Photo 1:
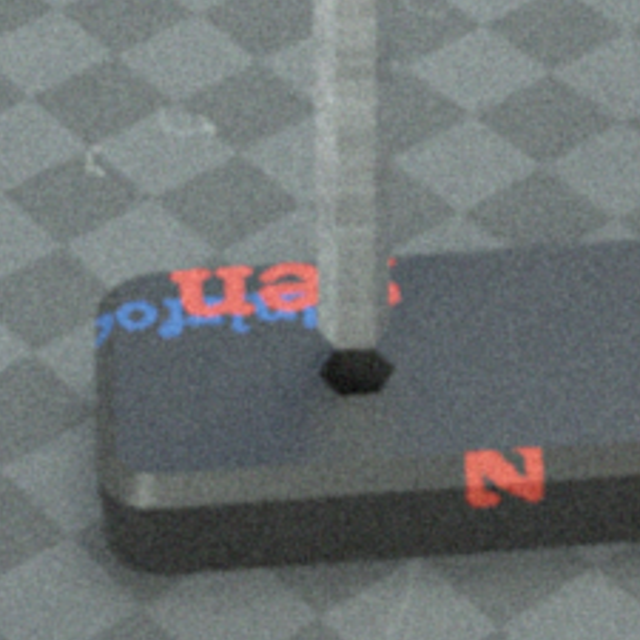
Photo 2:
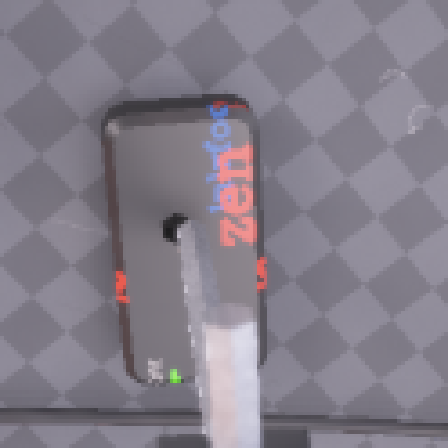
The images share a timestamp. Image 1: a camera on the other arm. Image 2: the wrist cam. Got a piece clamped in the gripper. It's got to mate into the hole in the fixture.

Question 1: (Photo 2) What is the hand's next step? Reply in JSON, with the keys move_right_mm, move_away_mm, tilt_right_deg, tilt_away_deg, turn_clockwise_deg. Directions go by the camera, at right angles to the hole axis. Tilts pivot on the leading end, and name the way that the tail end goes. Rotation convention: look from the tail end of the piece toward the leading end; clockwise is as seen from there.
{"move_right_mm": -2.3, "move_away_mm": -0.2, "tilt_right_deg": 1, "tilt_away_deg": -2, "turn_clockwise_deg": 0}
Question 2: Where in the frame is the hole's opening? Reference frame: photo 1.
(356, 371)
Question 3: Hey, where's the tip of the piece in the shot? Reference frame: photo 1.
(353, 329)
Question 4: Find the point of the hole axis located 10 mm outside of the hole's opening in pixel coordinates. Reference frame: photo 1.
(352, 276)
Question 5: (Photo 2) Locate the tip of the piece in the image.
(191, 233)
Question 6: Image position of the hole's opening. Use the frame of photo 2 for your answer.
(177, 229)
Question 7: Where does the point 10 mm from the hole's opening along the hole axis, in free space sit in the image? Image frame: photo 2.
(182, 252)
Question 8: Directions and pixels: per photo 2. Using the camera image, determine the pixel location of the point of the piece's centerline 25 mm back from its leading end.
(203, 301)
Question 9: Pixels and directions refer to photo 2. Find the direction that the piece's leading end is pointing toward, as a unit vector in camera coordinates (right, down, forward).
[-0.09, -0.46, 0.88]
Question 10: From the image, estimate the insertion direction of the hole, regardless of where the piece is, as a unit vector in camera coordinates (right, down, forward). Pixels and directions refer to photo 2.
[-0.11, -0.43, 0.90]
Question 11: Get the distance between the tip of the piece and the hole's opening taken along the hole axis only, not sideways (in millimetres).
2.4
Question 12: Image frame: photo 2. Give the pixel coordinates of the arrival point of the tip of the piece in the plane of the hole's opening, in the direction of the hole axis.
(190, 227)
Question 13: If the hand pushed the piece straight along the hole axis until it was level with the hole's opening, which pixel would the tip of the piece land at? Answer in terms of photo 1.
(354, 352)
